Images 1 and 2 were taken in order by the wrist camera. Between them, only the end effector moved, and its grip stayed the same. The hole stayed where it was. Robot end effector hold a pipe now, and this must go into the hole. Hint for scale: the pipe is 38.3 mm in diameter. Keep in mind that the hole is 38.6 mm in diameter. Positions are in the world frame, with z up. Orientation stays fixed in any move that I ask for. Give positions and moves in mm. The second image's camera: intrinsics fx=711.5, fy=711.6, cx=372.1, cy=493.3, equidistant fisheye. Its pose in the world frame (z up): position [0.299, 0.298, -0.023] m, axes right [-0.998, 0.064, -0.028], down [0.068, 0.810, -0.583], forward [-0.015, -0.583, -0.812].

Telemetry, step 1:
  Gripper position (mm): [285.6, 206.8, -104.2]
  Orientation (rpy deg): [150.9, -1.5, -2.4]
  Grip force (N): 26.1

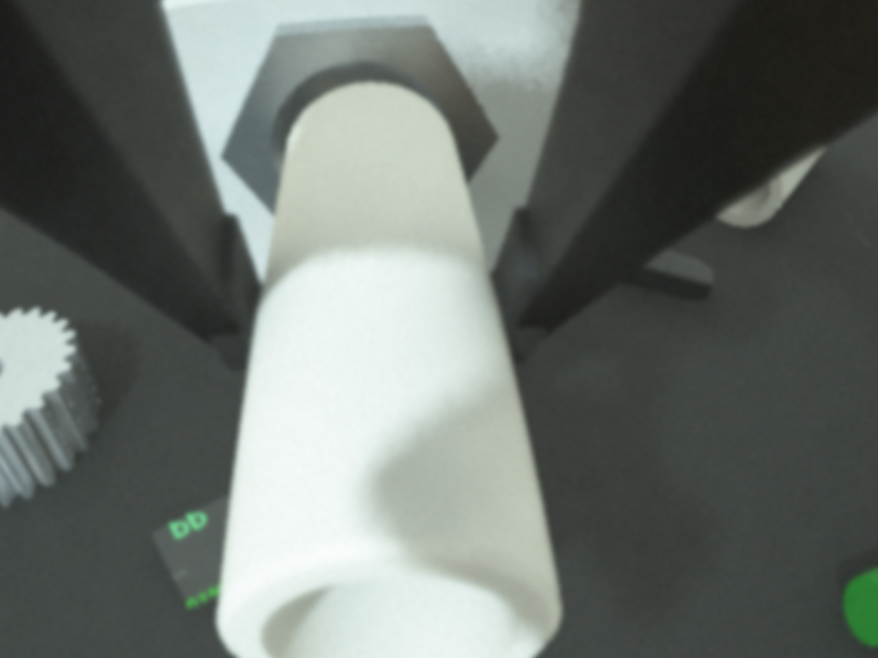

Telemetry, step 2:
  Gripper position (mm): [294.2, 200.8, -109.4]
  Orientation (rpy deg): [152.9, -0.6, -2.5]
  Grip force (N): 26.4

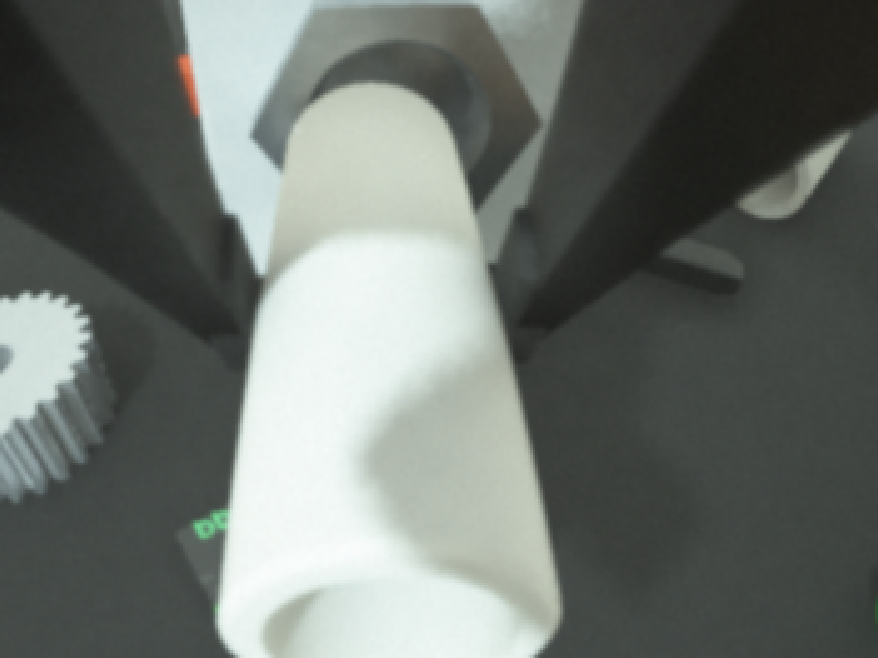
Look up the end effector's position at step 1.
[285.6, 206.8, -104.2]
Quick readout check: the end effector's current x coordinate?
294.2 mm
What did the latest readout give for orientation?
[152.9, -0.6, -2.5]
